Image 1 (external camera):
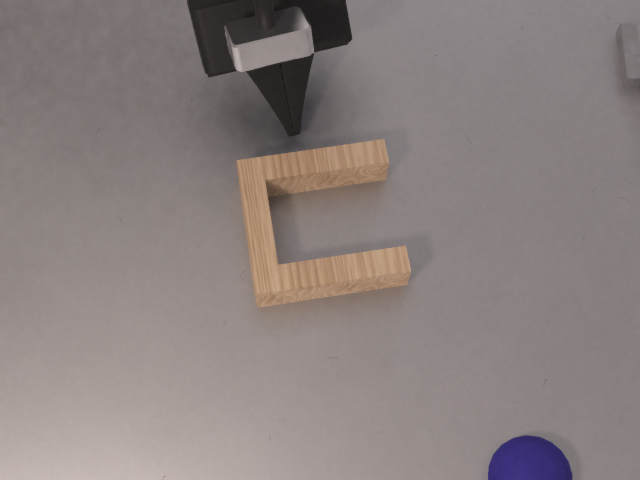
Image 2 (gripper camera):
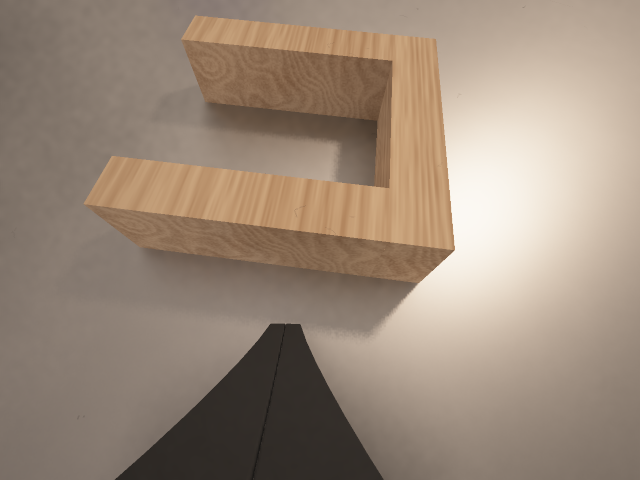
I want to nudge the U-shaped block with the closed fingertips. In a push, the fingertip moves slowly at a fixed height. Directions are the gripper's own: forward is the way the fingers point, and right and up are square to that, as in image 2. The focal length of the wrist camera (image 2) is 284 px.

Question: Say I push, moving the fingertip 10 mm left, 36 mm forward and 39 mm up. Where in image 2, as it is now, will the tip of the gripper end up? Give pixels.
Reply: (270, 204)

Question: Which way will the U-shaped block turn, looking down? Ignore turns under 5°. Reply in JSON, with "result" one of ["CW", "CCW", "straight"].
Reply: {"result": "CW"}
